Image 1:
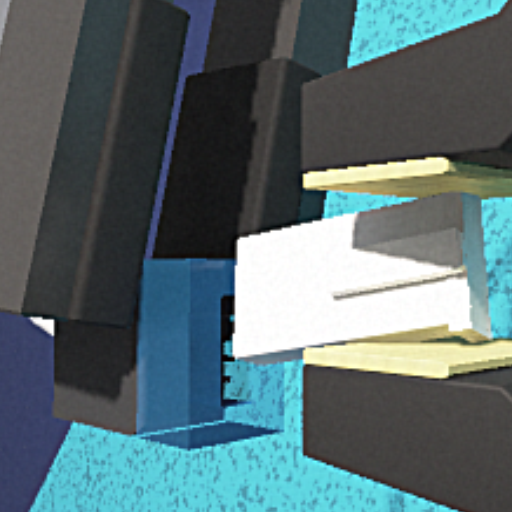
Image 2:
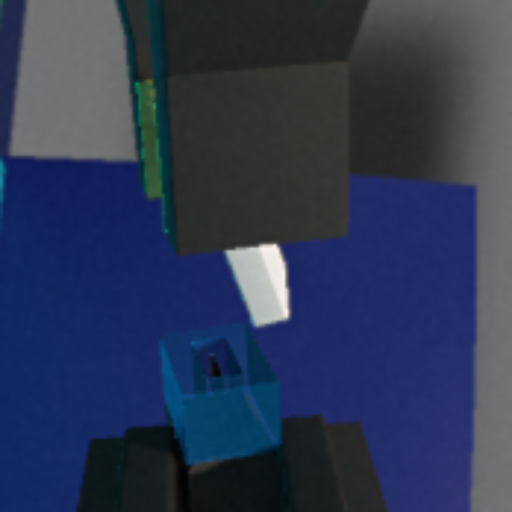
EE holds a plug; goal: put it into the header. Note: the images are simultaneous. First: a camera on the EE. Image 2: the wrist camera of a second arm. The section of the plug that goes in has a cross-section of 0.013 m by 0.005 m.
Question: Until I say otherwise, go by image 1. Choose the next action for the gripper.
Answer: Tilt the plug's back end 12 deg down in the image and 17 deg toward the camera, pivoting on its leading end. Roll it 14 deg counterclockwise, as seen from its back end. Shift the plug 5.4 mm down in the image and 7.9 mm away from the camera. Then guide it straight in.
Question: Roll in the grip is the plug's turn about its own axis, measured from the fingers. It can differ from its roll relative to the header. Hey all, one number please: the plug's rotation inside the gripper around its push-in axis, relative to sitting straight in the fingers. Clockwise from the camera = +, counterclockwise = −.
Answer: 16°
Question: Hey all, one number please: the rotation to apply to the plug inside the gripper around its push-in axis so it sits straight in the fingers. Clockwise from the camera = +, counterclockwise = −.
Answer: -16°
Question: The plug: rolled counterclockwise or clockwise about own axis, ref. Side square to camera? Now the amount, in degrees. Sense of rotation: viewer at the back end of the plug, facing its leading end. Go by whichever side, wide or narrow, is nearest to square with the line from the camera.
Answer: clockwise, 20 deg
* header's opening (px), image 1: [239, 349]
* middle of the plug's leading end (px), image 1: [248, 302]
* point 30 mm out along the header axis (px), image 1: [426, 368]
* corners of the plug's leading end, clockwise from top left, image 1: [235, 238], [263, 251], [260, 366], [231, 358]
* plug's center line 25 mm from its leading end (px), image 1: [466, 261]
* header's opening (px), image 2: [216, 356]
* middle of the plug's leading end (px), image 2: [269, 296]
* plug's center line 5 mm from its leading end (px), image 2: [259, 268]
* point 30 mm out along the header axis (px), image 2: [203, 162]
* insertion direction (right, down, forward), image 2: [0.09, 0.89, 0.44]
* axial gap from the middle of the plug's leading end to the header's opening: 11.2 mm
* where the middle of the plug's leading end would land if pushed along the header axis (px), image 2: [272, 367]
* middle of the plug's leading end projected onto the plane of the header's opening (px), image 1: [188, 300]
